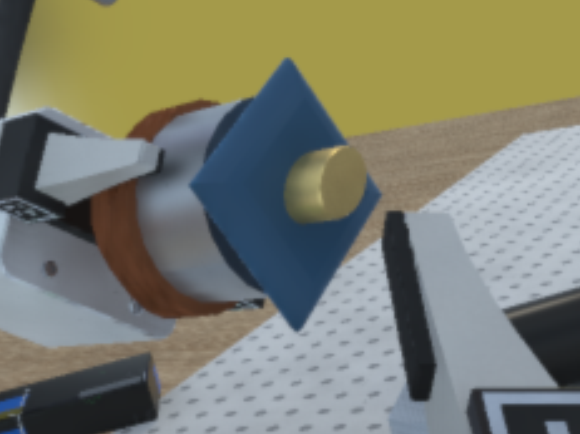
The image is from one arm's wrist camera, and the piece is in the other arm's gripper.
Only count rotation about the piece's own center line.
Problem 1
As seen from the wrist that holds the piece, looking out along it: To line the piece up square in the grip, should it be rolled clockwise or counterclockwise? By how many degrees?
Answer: clockwise, 28 deg
